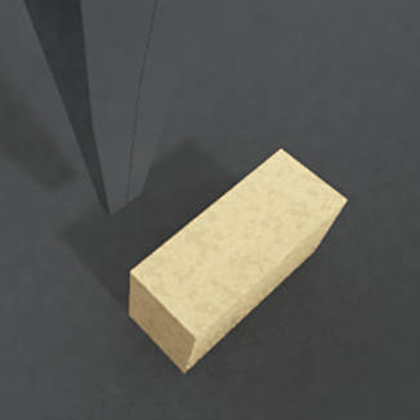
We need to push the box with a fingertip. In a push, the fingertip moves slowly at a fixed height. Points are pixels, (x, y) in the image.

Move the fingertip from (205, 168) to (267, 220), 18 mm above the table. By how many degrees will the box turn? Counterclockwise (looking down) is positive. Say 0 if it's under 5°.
-19
